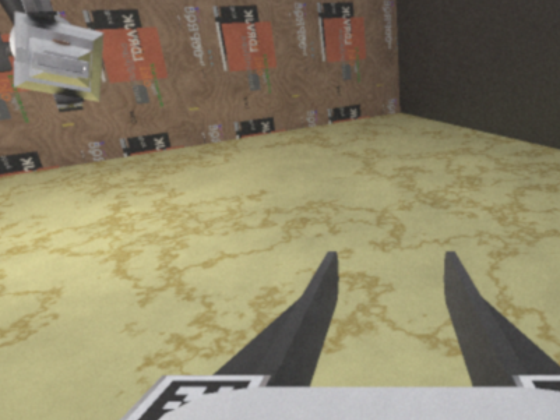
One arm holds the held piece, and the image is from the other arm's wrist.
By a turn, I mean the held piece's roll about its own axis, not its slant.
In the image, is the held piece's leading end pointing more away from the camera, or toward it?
toward

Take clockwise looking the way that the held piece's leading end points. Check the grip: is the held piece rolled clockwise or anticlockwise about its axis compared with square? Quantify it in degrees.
17.9° anticlockwise

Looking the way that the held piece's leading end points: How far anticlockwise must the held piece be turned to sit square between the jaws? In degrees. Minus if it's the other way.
-17.9
